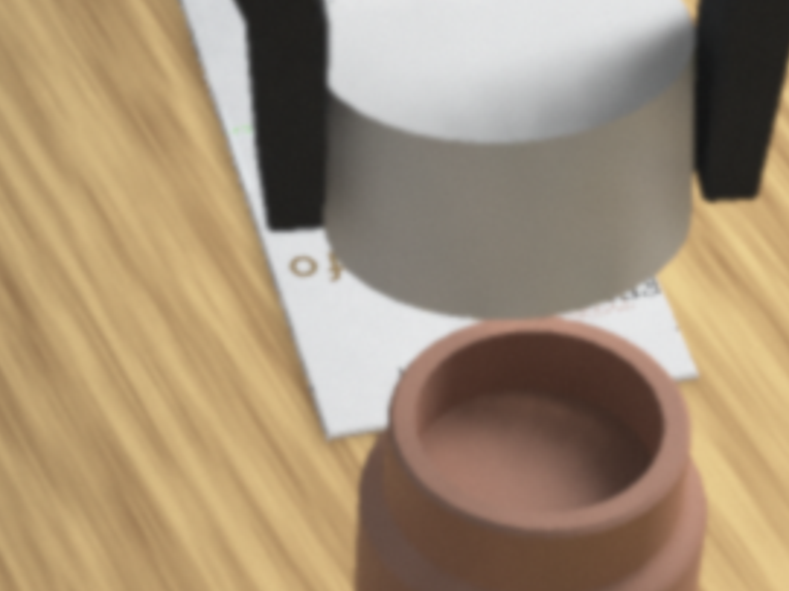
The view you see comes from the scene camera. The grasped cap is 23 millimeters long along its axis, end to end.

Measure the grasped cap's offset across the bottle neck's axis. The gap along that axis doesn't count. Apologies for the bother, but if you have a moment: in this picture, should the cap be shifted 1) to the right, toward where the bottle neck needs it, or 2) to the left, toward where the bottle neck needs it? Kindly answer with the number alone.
1
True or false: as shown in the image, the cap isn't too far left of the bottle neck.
False
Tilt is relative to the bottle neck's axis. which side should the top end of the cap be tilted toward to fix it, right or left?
right
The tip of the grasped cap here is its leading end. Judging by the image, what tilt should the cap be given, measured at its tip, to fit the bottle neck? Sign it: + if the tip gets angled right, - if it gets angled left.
-5°
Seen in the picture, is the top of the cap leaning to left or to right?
left
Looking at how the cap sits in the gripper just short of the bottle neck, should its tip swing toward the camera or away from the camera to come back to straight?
Its tip should swing 10° away from the camera.
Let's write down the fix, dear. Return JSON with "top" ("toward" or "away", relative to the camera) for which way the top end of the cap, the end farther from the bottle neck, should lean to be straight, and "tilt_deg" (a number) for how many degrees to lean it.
{"top": "toward", "tilt_deg": 10}
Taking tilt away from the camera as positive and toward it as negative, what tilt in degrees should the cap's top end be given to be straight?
-10°
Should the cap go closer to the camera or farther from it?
Farther
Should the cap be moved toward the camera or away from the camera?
away from the camera
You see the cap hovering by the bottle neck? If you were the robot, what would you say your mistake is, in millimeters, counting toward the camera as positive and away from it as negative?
+1.1 mm
